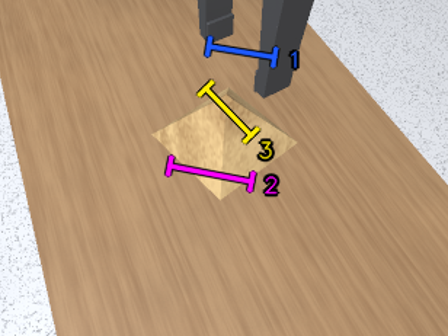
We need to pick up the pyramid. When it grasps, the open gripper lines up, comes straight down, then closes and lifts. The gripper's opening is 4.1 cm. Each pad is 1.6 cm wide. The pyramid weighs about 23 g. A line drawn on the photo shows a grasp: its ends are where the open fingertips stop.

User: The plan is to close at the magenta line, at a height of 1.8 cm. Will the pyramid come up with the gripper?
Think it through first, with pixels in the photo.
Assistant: Open fingertips: (169, 165) and (251, 181)
Way in: clear.
Between the pads: nothing. They close 1.0 cm short of it.
Answer: No
